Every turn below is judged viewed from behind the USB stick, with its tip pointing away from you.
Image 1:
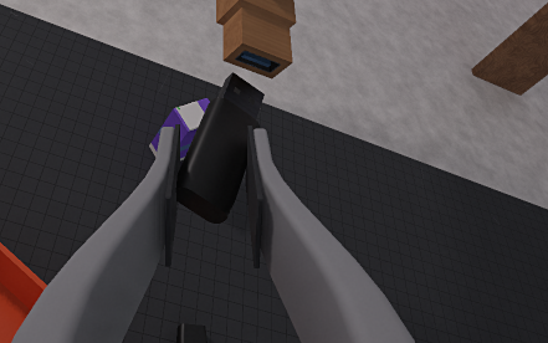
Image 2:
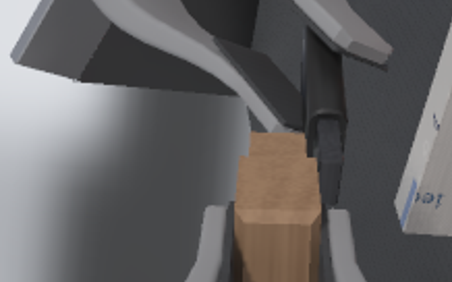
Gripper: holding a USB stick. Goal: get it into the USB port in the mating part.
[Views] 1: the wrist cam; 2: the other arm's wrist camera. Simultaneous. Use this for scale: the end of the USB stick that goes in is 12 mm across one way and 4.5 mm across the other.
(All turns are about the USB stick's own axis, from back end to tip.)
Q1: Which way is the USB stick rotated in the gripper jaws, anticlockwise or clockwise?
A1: clockwise
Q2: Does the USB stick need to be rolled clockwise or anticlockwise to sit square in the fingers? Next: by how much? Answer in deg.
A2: anticlockwise, 31 degrees
